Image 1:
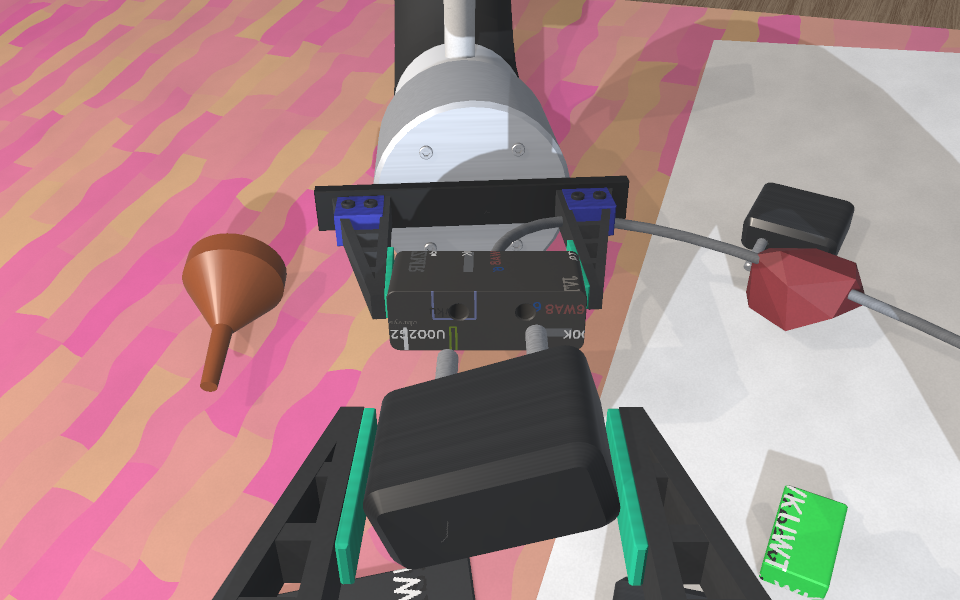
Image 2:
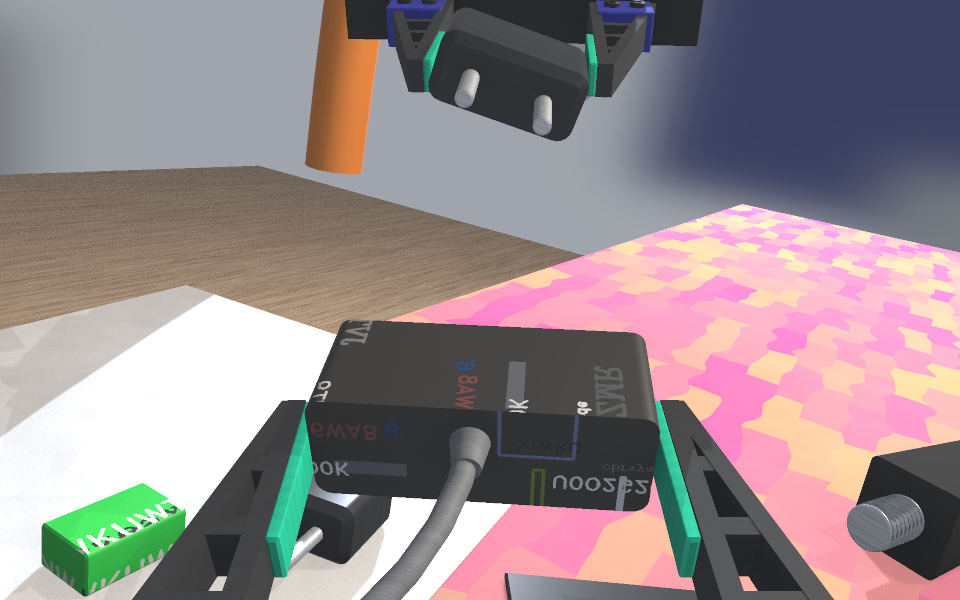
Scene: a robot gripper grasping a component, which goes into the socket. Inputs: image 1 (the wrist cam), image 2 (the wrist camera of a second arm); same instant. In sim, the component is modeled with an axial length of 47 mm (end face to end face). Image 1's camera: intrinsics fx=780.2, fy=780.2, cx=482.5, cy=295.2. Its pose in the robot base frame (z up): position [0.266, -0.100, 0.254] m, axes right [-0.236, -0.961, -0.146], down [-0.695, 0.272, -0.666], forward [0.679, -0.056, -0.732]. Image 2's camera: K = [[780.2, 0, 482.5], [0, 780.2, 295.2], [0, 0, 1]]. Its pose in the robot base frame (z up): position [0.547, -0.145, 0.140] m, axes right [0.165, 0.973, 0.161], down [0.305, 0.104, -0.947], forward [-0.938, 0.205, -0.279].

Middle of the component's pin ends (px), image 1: (491, 344)
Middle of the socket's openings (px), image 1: (492, 312)
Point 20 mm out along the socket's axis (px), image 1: (492, 353)
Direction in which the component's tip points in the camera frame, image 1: [0.01, -0.52, 0.85]
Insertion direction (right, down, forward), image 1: [0.01, -0.52, 0.85]
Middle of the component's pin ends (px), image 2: (503, 113)
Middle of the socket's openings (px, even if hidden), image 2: (482, 355)
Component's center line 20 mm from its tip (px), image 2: (507, 87)
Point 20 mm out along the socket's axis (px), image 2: (490, 298)
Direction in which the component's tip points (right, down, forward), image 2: [-0.08, 0.53, -0.85]
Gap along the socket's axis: 55.5 mm
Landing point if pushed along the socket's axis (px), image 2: (483, 222)
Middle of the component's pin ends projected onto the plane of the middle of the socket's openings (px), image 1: (491, 223)

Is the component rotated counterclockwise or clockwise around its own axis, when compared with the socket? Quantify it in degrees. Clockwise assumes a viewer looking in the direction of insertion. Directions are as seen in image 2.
18 deg counterclockwise

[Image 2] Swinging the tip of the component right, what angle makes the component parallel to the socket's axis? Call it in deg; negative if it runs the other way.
0

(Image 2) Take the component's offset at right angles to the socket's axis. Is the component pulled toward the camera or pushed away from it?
pulled

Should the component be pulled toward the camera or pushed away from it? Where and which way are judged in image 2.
pushed

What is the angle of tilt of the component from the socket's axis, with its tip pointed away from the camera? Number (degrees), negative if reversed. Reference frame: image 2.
0

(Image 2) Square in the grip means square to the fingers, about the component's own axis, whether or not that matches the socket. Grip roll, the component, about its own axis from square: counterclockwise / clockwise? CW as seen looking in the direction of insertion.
Counterclockwise
